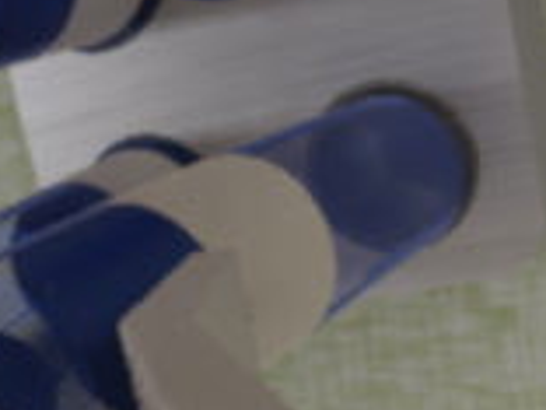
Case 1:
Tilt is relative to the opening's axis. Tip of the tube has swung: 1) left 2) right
2
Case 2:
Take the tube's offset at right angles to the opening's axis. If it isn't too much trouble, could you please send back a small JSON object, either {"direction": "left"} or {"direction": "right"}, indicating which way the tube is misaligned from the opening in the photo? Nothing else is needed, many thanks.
{"direction": "right"}
